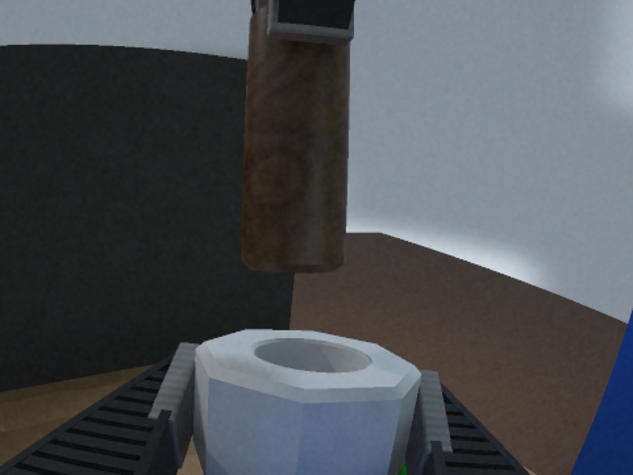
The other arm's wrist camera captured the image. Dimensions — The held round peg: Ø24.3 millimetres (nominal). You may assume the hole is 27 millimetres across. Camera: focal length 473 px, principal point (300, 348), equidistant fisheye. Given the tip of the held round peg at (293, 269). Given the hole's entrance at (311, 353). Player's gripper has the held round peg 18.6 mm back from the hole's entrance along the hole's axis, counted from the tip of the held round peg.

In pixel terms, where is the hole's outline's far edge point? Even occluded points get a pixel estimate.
(311, 339)

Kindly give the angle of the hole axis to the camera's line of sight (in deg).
75°

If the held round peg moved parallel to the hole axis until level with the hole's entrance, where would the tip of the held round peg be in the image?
(285, 345)

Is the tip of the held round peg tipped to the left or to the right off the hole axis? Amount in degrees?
right, 4°

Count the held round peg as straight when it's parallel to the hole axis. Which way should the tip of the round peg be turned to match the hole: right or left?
Left

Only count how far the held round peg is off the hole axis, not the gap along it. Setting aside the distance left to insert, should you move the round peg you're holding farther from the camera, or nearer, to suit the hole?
Nearer

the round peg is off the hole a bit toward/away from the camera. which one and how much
away, 4.4 mm

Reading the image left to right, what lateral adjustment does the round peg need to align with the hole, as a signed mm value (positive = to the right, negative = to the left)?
+6.4 mm

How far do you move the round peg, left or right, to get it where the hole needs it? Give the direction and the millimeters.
6.4 mm right
